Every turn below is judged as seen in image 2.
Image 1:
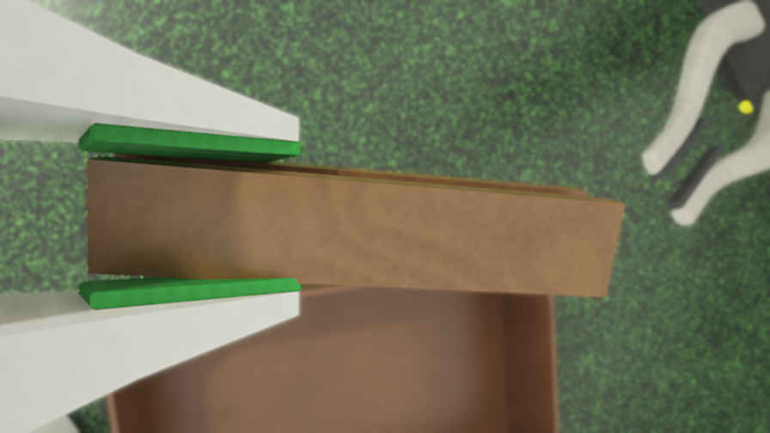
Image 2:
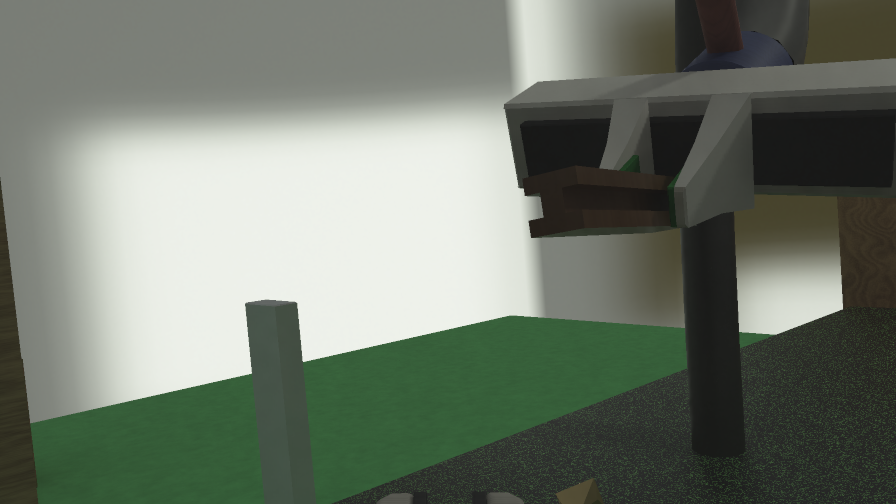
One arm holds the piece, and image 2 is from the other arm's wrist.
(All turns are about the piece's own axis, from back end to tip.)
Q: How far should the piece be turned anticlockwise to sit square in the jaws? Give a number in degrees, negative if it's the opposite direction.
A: -13
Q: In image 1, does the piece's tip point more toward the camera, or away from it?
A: away
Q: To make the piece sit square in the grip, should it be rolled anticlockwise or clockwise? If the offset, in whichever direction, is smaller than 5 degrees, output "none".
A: clockwise
